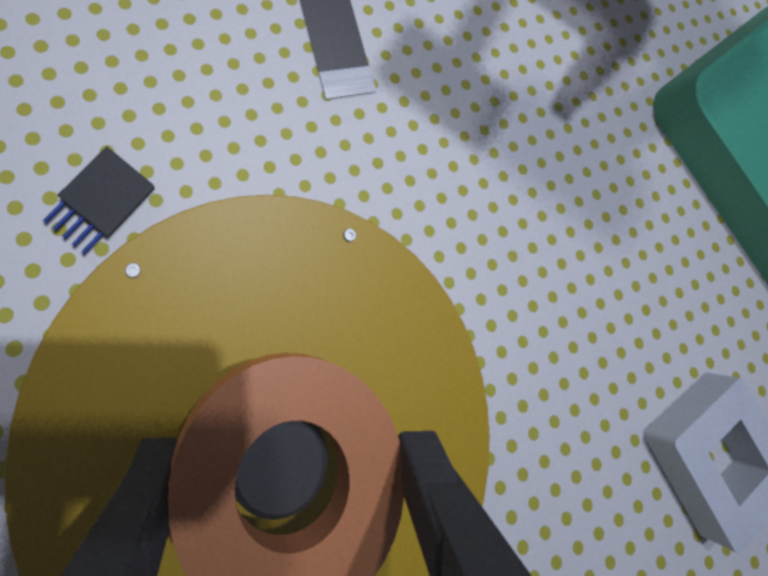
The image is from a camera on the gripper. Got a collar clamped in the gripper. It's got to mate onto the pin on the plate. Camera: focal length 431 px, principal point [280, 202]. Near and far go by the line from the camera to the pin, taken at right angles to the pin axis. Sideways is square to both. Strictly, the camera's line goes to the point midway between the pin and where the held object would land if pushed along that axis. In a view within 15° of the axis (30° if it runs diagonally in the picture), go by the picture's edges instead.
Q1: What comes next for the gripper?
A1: Shift the collar 1.6 mm toward the viewer. Then guide it straight on.
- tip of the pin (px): [280, 464]
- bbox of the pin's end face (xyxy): [235, 417, 322, 514]
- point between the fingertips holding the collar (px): [289, 456]
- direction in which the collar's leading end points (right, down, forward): [-0.23, 0.21, 0.95]
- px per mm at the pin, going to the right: 4.3
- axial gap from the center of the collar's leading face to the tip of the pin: 1.2 mm
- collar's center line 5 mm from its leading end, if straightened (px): [290, 480]
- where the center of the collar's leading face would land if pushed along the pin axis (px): [284, 469]
